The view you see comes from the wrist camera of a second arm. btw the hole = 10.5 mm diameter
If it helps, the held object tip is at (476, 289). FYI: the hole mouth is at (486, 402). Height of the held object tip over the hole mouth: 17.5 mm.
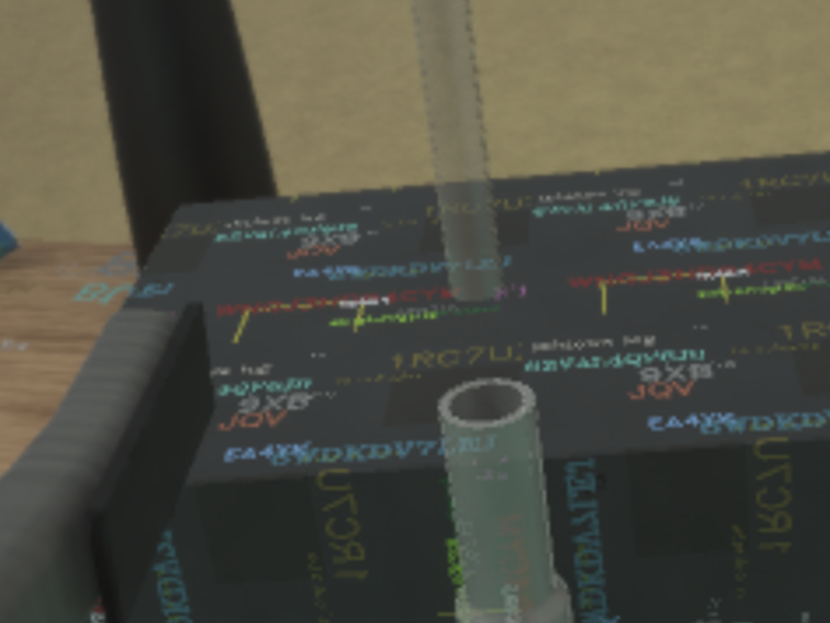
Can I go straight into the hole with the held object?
Yes. It's lined up and straight, so guide it straight in.
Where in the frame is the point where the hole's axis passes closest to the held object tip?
(472, 288)
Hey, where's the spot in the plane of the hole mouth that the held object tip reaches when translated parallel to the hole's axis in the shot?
(491, 403)
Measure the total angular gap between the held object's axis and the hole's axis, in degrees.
0°
